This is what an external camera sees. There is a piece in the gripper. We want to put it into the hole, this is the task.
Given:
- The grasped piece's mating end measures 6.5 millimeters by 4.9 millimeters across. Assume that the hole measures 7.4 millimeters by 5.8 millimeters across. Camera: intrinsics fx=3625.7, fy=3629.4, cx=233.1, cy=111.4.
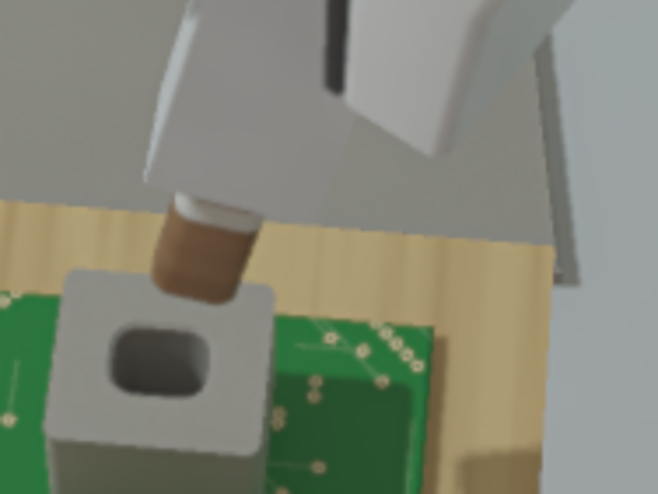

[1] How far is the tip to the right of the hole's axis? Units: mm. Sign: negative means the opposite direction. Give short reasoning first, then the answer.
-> Tip at (194, 275), hole at (161, 360)
Gap along the axis ≈ 13.7 mm
Pushed straight in, it lands at (196, 363)
Its miss has a component of 35.2 px to the right
Scale that way ≈ 13.19 px/mm
Offset = 35.2 / 13.19 = 2.7 mm
So: 2.7
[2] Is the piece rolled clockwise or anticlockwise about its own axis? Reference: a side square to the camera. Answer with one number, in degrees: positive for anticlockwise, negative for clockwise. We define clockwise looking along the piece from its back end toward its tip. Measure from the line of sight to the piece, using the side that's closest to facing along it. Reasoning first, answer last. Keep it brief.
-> Across its tip, its midline runs from (151, 264) to (237, 285)
Square to the camera, that would run from (152, 260) to (236, 290)
So it's rolled about 8° anticlockwise
So: 8
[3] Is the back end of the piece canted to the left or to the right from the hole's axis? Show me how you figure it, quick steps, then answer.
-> Tip at (194, 275)
20 mm back along its center line: (255, 102)
If it were straight, that would be at (191, 131)
The difference has a component of 65.8 px to the right
At about 14.66 px/mm, that's 65.8 / 14.66 = 4.5 mm
Its back end leans asin(4.5 / 20) = 13° that way, so its tip points to the left
So: Right
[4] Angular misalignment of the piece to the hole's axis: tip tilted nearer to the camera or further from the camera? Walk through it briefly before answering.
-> Tip at (194, 275)
20 mm back along its center line: (255, 102)
If it were straight, that would be at (191, 131)
The difference has a component of 32.7 px further from the camera
At about 12.51 px/mm, that's 32.7 / 12.51 = 2.6 mm
Its back end leans asin(2.6 / 20) = 7° that way, so its tip points nearer to the camera
So: Nearer
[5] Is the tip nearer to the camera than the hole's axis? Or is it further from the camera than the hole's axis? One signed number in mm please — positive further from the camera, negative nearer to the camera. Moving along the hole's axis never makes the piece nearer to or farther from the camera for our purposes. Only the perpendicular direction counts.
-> -0.3
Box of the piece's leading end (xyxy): [149, 243, 239, 307]
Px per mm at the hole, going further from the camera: 11.7
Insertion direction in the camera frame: [0.00, 0.52, 0.85]
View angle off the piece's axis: 39°
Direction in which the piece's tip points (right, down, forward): [-0.22, 0.62, 0.75]
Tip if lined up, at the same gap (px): (157, 272)
